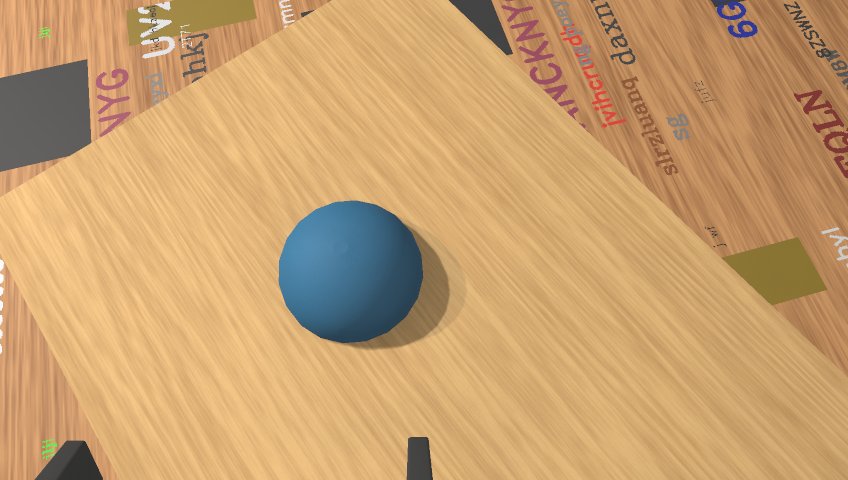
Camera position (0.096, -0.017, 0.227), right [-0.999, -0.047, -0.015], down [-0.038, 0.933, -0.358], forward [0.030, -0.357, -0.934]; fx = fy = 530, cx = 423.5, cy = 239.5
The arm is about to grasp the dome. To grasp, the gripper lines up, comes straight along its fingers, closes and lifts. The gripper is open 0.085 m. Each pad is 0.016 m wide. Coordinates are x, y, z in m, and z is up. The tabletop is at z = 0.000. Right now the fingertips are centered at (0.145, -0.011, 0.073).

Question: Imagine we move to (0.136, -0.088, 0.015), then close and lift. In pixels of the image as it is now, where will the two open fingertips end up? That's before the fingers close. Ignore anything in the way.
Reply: (246, 259) and (445, 257)

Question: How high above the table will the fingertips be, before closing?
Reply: 0.015 m

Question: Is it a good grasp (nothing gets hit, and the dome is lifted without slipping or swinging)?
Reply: Yes.

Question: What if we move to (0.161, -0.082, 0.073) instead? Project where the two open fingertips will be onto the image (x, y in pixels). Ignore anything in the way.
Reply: (104, 215) and (369, 211)
